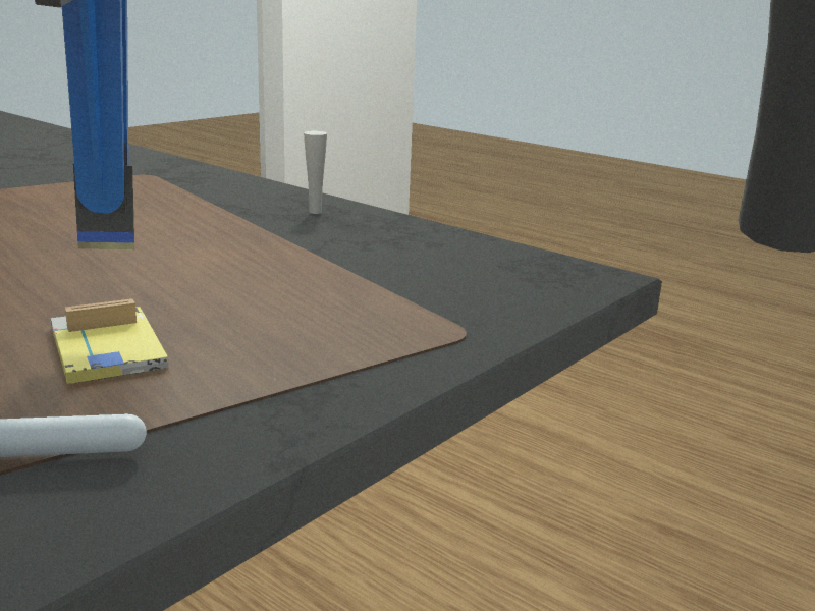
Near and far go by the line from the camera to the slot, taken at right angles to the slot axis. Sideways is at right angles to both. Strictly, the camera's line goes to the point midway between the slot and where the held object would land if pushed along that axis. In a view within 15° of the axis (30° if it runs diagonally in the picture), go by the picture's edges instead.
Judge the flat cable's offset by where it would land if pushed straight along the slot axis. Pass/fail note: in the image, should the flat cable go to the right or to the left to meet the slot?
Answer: To the left

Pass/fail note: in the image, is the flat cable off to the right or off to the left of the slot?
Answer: Off to the right

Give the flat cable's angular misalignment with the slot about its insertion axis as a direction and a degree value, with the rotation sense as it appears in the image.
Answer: clockwise 12 deg

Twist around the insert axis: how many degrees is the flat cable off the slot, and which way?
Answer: 12°, clockwise

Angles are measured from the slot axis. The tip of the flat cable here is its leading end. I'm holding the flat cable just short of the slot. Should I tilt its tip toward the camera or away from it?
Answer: Toward the camera.

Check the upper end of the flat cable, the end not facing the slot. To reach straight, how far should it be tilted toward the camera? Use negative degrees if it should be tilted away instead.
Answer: -9°

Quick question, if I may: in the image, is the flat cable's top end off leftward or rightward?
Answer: It is off 2° rightward.

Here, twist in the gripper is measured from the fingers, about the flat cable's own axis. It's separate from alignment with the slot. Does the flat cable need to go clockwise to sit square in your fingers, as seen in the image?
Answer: Yes

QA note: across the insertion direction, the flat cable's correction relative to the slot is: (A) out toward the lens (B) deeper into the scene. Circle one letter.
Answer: A

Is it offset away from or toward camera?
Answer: Away
